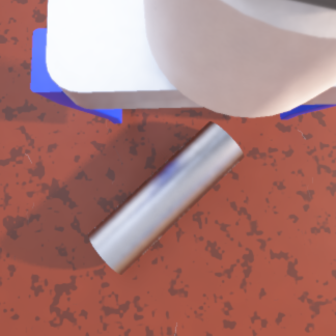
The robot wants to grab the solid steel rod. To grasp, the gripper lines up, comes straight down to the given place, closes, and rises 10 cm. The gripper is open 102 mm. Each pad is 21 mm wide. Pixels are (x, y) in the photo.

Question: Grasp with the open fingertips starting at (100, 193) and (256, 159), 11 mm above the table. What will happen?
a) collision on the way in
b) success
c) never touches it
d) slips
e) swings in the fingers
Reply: e
